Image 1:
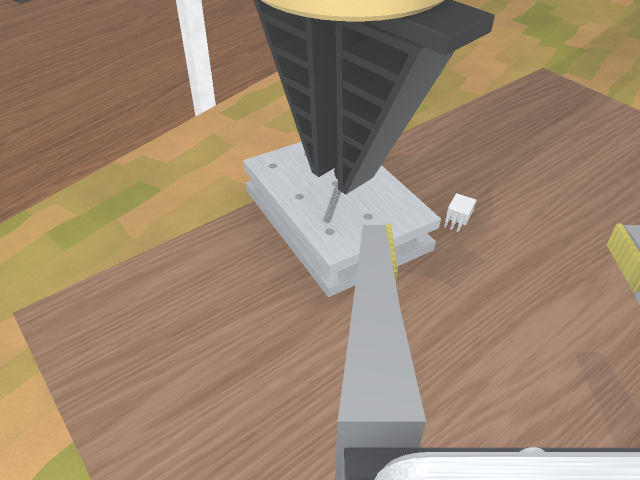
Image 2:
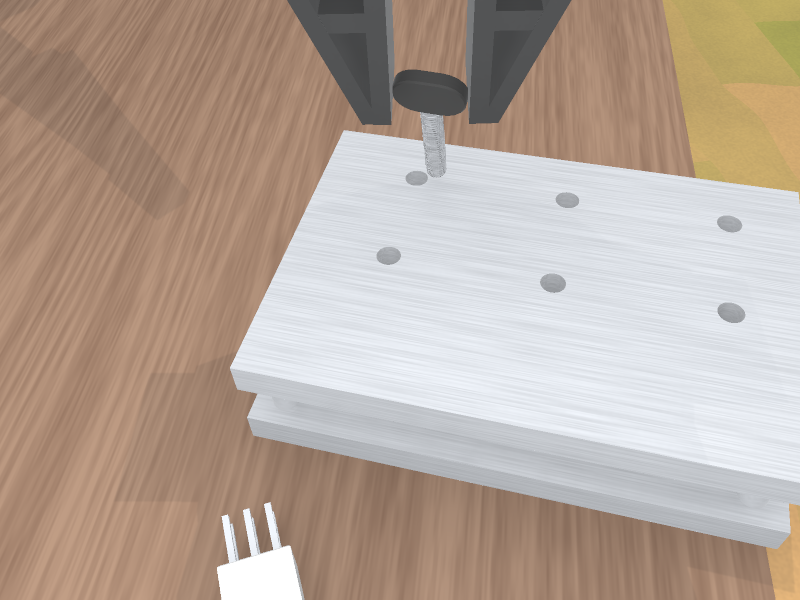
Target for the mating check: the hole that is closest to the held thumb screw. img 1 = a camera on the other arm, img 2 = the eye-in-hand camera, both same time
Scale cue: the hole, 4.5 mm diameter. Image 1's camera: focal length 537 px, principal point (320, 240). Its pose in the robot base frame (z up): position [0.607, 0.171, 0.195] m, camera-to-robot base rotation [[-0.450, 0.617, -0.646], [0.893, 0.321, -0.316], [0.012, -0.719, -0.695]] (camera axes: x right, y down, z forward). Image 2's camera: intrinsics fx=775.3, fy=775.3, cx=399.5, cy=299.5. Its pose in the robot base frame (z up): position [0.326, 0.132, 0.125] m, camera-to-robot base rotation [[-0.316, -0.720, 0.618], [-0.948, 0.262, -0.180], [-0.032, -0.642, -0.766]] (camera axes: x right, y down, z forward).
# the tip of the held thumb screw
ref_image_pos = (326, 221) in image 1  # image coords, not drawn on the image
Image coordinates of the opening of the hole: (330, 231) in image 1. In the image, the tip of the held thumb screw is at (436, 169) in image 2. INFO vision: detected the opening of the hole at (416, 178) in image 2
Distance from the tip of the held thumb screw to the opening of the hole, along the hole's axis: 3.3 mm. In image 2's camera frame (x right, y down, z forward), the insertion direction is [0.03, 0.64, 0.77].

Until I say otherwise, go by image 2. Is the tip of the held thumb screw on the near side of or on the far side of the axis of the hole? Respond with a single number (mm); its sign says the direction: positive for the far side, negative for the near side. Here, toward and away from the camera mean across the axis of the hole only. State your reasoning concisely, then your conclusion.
Image 2: bottom at (436, 169), hole at (416, 178)
Image 1: bottom at (326, 221), hole at (330, 231)
Let g be the gap along the axis, d the offset away from image 2's camera, and s the offset to the right in image 2
s ≈ 3.9 mm
In image 2 it looks 1.6 mm out along the axis: 0.75 g + 0.66 d - 0.01 s = 1.6
In image 1 it looks 4.9 mm out along the axis: 0.73 g - 0.49 d + 0.48 s = 4.9
Solving: g = 3.3 mm, d = -1.3 mm
So: -1.3

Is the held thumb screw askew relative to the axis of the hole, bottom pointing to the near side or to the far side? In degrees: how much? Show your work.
If it were straight, the held thumb screw would be seen about 50° from end-on
It's seen about 28° from end-on
Its upper end leans 50 - 28 = 22° to the near side, so its bottom points to the far side
So: 22° to the far side

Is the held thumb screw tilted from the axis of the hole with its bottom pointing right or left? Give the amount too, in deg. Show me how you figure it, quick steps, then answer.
Bottom at (436, 169)
30 mm back along its center line: (428, 79)
If it were straight, that would be at (437, 29)
The difference has a component of 9.2 px left
At about 6.17 px/mm, that's 9.2 / 6.17 = 1.5 mm
Its upper end leans asin(1.5 / 30) = 3° that way, so its bottom points right
So: 3° right
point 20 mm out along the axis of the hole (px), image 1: (331, 199)
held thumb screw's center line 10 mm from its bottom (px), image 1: (333, 203)
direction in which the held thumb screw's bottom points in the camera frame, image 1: [-0.31, 0.82, 0.49]
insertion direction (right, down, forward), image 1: [-0.01, 0.72, 0.70]
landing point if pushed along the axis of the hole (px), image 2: (436, 182)
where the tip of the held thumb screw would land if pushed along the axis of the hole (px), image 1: (326, 226)
